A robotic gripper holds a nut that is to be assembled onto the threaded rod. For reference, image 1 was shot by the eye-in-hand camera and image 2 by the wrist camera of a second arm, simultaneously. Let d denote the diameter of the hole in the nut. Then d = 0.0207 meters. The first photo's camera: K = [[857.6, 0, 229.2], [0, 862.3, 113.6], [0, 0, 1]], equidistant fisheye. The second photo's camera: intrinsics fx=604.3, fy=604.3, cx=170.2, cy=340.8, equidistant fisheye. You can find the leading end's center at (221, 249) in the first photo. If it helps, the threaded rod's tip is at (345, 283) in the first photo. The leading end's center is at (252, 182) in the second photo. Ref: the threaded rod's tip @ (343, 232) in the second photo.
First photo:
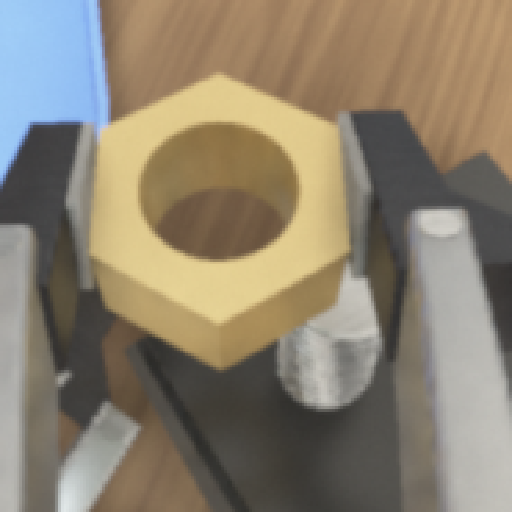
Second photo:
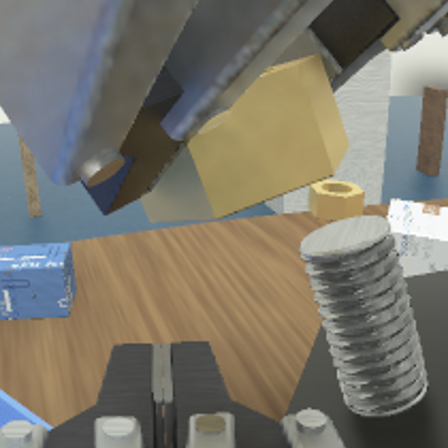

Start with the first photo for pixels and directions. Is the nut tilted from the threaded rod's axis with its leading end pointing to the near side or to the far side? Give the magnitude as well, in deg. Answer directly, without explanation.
far side, 1°
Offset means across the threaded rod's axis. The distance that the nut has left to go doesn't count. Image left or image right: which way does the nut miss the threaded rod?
Image left
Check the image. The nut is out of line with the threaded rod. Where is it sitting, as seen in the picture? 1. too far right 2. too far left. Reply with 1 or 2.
2
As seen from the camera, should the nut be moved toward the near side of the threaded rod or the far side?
far
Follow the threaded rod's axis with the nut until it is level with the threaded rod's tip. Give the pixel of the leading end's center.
(222, 301)
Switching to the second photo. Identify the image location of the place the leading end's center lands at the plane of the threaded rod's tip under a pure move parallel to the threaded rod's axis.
(286, 279)
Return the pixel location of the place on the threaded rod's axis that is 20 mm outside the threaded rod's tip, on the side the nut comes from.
(312, 137)
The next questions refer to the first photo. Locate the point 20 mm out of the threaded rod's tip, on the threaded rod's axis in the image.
(361, 223)
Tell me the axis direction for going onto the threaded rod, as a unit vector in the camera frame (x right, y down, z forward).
[0.01, 0.60, 0.80]
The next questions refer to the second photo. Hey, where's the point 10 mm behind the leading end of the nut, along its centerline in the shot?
(232, 127)
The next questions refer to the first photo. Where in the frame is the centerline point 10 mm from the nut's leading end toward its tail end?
(219, 215)
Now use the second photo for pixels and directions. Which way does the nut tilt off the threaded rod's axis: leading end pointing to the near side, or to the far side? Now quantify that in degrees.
far side, 1°
